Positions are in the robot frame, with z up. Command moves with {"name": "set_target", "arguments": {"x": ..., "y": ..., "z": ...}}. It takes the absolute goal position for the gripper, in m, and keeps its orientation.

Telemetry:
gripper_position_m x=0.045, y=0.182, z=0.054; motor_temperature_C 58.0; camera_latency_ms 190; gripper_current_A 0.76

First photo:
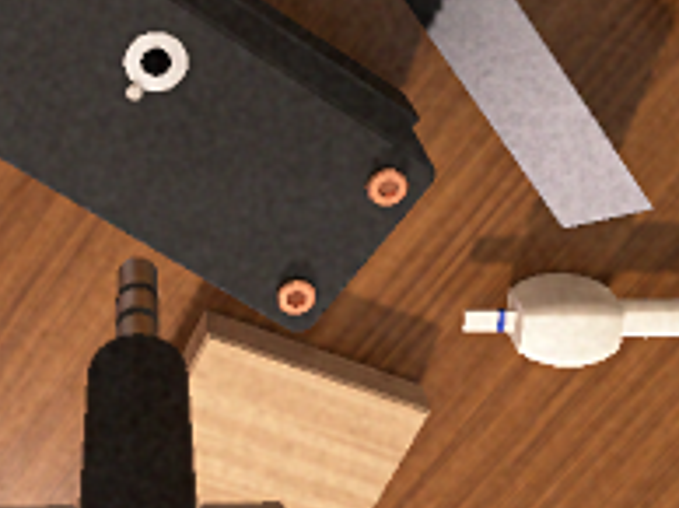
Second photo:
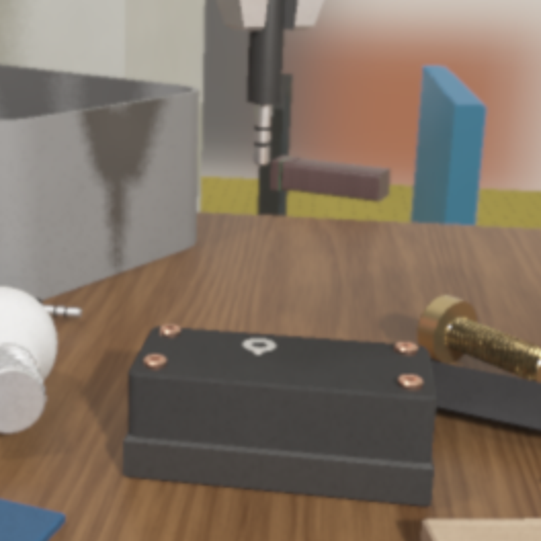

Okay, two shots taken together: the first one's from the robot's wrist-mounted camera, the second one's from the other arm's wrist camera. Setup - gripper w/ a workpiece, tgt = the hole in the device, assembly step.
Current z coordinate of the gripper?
0.054

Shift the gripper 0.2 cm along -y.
{"name": "set_target", "arguments": {"x": 0.045, "y": 0.180, "z": 0.054}}
